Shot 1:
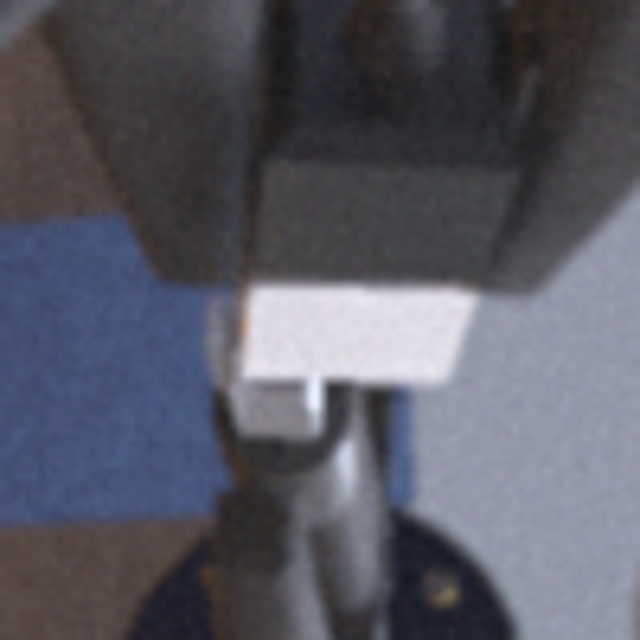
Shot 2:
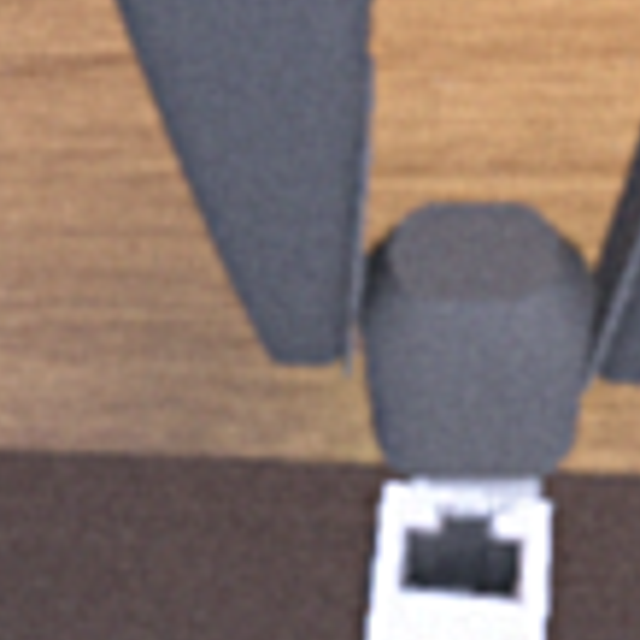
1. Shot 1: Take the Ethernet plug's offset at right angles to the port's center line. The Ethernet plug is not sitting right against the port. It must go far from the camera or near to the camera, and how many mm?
Far from the camera, by 0.9 mm.
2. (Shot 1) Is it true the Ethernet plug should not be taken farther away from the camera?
No
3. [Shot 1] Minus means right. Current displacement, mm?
5.1 mm
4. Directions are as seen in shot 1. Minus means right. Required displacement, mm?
-5.1 mm
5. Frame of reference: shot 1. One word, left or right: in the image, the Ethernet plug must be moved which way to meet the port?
right
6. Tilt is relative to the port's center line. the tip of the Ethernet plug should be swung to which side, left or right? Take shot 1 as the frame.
right
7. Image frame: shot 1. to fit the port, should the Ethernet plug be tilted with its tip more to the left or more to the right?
right
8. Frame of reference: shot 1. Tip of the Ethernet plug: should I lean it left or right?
Right.
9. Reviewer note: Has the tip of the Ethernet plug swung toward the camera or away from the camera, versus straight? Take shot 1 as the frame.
The tip has swung 6° toward the camera.
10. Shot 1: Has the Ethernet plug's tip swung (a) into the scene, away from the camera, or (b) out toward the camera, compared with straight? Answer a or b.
b
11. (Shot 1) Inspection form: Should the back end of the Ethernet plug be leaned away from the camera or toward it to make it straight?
The back end should be leaned 6° toward the camera.
